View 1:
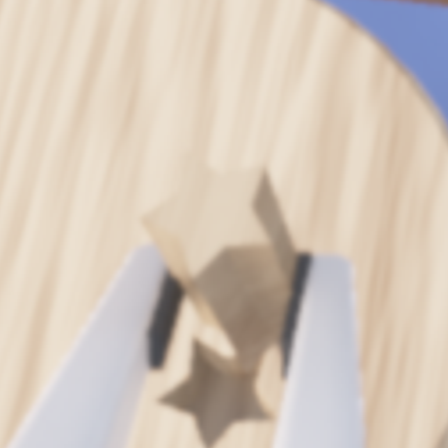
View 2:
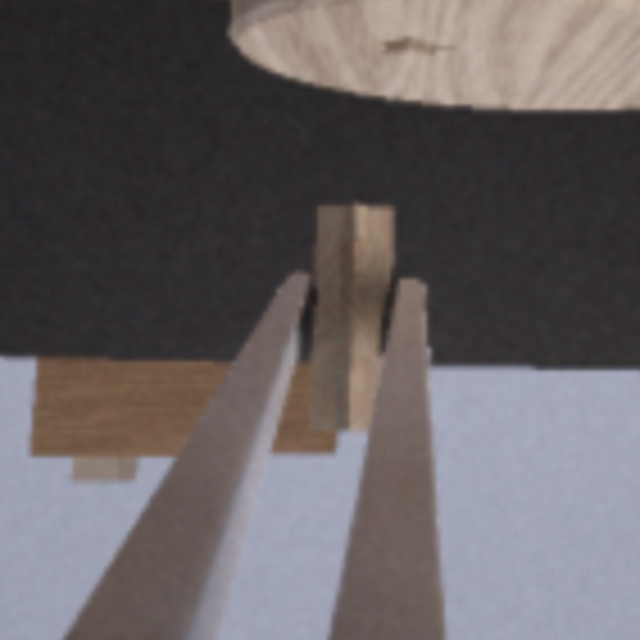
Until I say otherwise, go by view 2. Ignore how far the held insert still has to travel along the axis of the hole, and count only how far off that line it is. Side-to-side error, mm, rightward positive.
-7.4 mm
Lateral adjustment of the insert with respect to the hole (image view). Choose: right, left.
Right
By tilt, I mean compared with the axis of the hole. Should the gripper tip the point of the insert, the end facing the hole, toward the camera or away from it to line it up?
Toward the camera
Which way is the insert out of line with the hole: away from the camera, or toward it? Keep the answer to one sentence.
It is out of line away from the camera.
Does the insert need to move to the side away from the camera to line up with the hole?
No
